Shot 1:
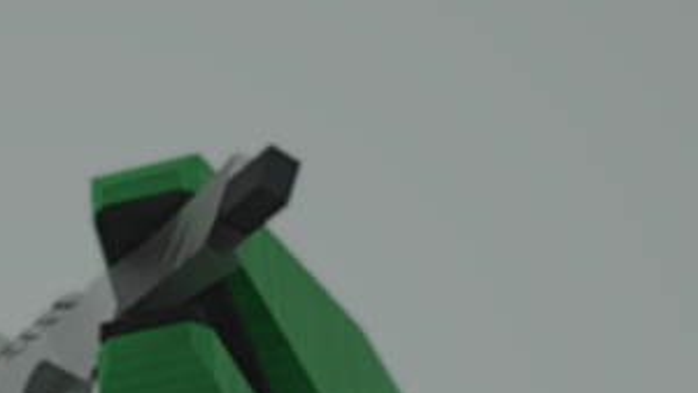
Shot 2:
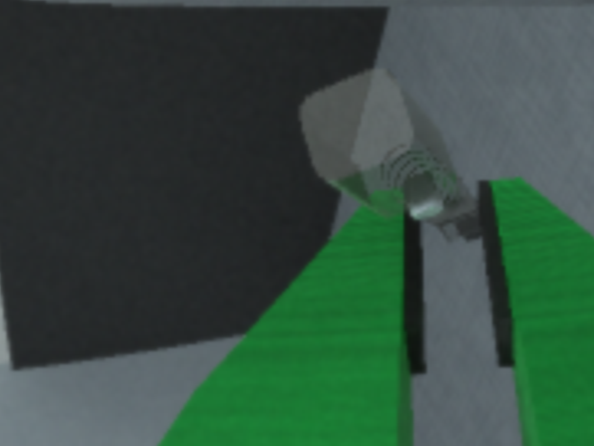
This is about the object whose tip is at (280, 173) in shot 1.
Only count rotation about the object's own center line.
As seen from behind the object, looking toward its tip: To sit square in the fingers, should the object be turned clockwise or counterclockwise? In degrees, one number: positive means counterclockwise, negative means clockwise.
-14.3

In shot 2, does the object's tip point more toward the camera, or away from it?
Away

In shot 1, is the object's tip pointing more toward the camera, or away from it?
Toward
